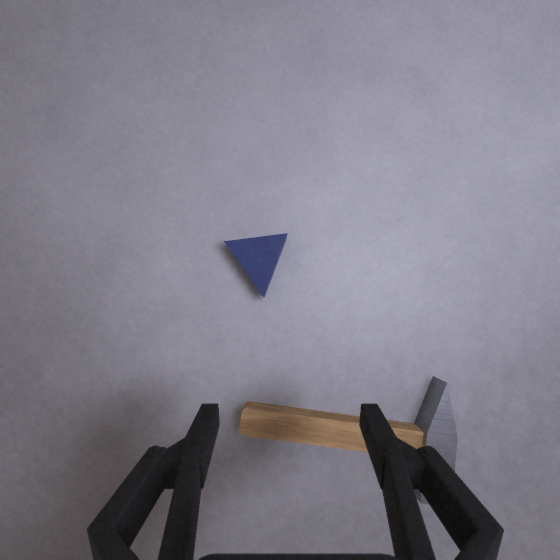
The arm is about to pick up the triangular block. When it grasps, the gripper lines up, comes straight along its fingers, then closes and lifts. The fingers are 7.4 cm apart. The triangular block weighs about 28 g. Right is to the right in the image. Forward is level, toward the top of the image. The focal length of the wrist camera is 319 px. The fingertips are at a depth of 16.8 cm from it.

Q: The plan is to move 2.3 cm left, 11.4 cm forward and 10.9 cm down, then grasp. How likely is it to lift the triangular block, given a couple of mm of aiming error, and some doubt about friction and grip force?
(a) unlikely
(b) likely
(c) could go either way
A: b

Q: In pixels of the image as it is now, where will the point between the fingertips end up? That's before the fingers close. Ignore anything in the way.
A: [259, 241]
